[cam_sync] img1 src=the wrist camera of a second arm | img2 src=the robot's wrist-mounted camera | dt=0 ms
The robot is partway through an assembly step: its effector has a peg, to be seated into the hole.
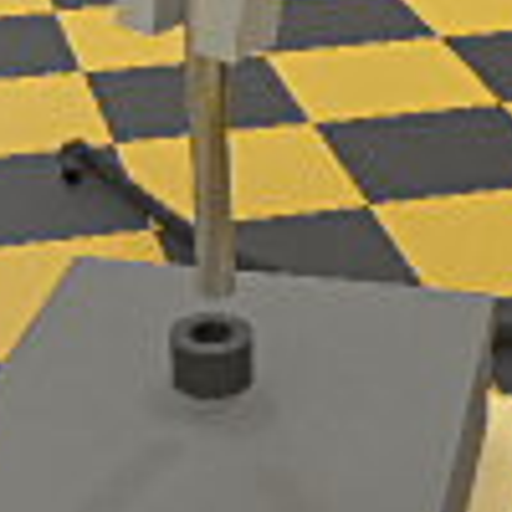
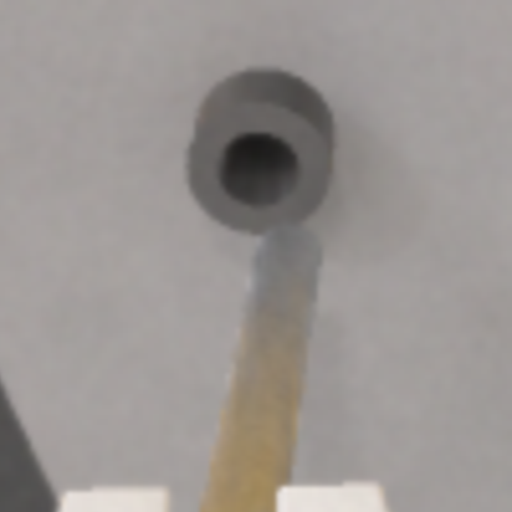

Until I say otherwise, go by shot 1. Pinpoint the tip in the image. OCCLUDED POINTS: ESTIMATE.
[216, 290]
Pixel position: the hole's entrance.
[211, 332]
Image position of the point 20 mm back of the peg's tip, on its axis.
[210, 172]
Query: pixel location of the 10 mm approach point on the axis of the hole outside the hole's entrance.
[209, 277]
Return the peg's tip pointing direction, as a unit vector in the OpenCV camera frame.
[0.03, 0.88, 0.47]
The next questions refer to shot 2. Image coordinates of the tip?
[289, 253]
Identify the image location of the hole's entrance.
[258, 169]
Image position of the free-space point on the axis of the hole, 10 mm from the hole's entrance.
[249, 217]
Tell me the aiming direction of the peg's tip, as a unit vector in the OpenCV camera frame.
[0.02, -0.39, 0.92]
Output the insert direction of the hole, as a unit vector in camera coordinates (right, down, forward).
[0.00, -0.38, 0.92]
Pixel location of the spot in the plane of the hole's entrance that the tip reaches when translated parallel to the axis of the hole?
[296, 203]
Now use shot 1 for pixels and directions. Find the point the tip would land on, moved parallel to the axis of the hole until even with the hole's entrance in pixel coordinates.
[217, 346]
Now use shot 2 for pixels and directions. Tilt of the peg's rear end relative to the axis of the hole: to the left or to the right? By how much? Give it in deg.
1° left
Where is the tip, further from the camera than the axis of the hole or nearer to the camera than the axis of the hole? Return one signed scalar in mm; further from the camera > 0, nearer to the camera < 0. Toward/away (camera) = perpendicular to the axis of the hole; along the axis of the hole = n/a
3
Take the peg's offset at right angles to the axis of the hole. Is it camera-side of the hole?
No.
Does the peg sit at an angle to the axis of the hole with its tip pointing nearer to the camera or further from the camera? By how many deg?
1° nearer
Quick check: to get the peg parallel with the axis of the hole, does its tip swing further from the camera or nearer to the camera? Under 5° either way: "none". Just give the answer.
none
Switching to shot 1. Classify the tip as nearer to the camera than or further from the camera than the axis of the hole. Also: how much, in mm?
5 mm nearer
